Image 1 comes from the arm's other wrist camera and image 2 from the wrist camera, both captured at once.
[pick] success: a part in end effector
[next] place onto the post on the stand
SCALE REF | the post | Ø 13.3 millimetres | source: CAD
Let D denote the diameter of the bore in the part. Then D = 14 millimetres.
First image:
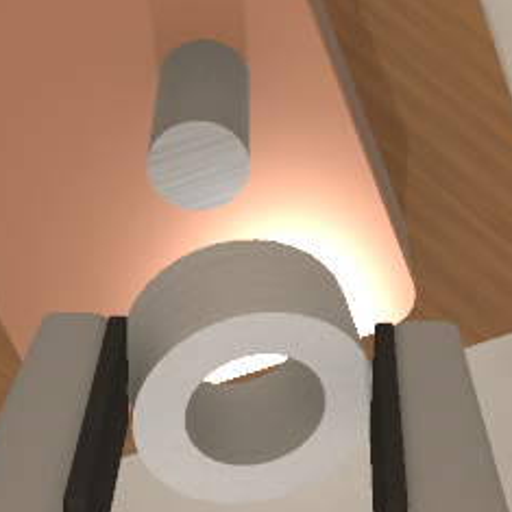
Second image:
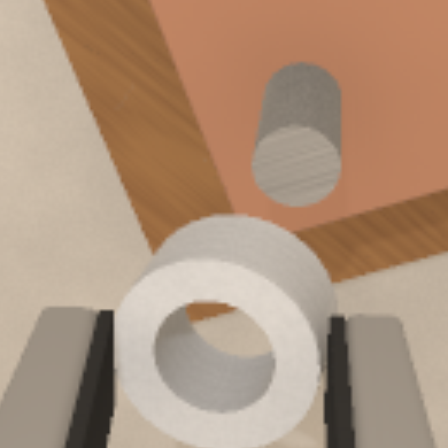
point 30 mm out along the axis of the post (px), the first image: (189, 296)
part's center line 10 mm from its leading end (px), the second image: (219, 346)
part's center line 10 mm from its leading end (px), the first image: (252, 394)
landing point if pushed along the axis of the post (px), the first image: (238, 162)
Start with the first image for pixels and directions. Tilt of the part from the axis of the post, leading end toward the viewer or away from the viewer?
toward
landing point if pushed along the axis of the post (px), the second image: (261, 169)
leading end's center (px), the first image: (236, 331)
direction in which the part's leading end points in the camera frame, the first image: [-0.23, -0.44, 0.86]
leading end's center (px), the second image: (240, 305)
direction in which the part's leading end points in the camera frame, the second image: [0.17, -0.29, 0.94]
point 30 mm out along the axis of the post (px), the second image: (286, 269)
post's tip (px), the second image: (296, 166)
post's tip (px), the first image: (198, 166)
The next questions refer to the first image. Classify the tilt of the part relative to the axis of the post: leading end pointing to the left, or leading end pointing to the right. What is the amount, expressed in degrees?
9.2° left
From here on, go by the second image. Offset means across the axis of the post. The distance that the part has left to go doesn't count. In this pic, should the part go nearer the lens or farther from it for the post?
Nearer
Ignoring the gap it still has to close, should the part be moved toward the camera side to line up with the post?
Yes
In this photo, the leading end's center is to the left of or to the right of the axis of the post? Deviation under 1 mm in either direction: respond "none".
left
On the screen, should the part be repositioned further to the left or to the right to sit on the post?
It should be repositioned further to the right.
